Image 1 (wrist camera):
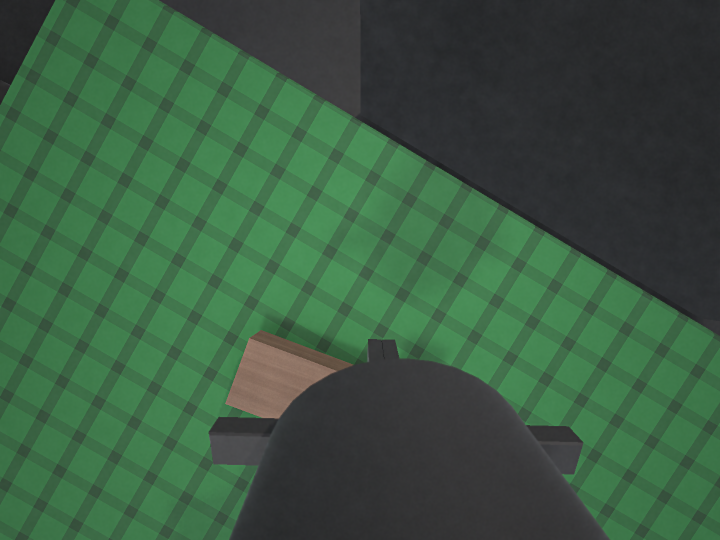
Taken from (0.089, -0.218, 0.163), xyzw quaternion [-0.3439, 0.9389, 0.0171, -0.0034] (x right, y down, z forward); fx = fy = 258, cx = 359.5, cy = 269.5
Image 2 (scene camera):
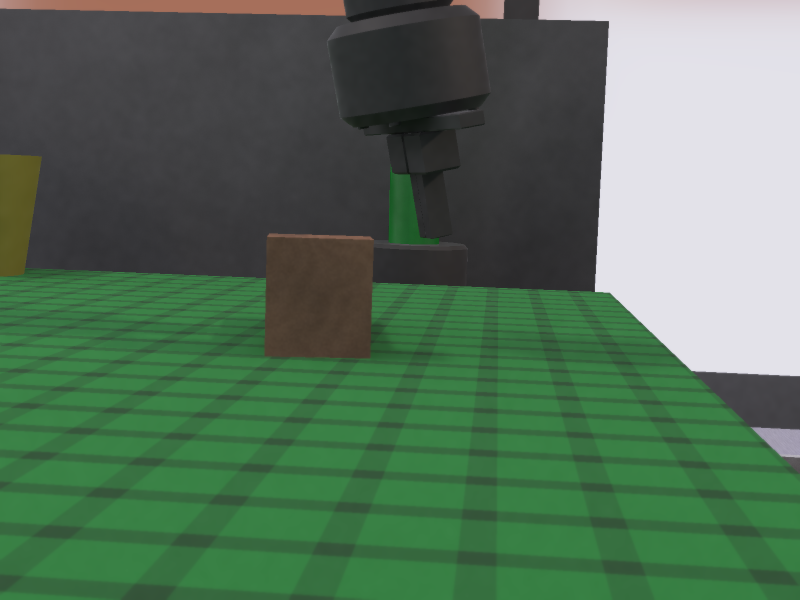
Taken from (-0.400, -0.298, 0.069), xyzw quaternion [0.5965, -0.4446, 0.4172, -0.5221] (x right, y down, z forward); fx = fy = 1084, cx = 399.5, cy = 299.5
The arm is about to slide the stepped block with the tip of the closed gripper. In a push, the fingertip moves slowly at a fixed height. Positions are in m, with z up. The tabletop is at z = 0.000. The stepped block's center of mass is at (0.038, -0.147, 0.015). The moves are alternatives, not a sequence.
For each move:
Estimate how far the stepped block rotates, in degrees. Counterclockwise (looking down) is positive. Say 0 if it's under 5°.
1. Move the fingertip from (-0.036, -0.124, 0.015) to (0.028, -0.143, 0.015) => 17
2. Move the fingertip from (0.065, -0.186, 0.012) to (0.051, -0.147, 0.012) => 21
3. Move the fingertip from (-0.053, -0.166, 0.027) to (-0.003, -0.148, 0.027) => 0
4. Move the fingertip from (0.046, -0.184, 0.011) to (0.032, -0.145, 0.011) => -22
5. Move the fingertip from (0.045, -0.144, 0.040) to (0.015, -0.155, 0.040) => 0
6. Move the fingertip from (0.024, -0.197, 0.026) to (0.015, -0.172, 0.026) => -12
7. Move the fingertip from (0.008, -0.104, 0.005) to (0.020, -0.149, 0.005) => 19
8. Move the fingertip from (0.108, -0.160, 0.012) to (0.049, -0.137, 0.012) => 30
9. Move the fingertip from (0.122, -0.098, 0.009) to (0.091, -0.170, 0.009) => -29
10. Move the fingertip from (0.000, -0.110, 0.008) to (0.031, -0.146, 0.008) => 16
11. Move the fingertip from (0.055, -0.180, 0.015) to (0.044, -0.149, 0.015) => 19
